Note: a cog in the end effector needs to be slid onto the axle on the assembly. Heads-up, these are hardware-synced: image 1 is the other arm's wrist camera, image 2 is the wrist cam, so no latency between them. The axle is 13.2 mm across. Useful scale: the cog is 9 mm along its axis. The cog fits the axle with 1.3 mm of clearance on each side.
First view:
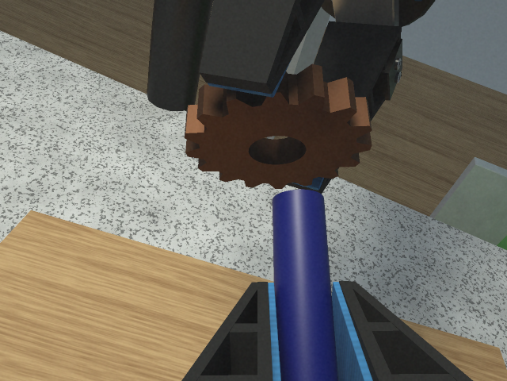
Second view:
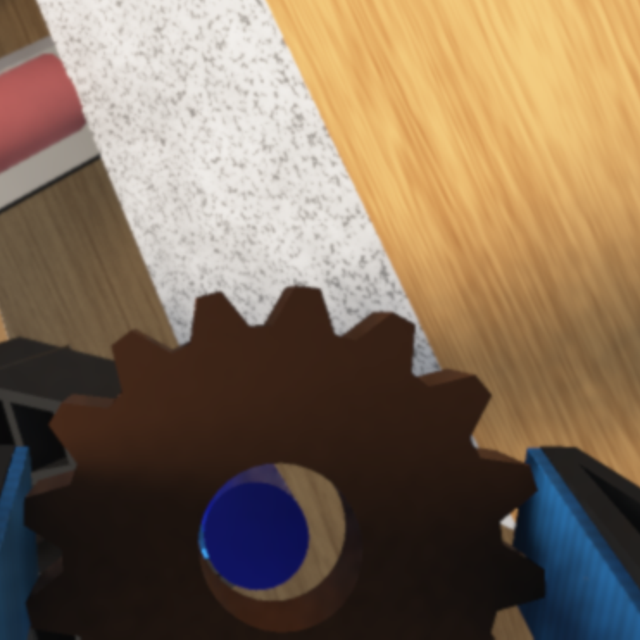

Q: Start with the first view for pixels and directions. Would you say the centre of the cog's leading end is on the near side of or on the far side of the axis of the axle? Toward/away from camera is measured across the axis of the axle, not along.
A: Far side
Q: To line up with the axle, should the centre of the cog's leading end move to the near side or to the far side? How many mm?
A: 1.4 mm to the near side
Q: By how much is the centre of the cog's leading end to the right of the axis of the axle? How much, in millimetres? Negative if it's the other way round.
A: -5.0
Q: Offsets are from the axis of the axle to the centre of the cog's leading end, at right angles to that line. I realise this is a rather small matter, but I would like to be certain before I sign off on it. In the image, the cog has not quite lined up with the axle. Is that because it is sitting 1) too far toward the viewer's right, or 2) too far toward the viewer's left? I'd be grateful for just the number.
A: 2
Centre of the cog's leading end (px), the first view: (277, 151)
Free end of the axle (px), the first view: (297, 199)
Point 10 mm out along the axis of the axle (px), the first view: (296, 165)
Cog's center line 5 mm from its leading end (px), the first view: (276, 135)
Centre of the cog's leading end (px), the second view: (270, 524)
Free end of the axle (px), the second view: (256, 535)
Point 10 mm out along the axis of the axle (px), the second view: (264, 559)
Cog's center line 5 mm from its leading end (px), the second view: (275, 536)
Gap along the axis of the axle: 15.3 mm
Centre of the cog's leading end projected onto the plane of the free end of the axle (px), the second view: (257, 492)
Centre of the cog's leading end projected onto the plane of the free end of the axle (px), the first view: (278, 202)
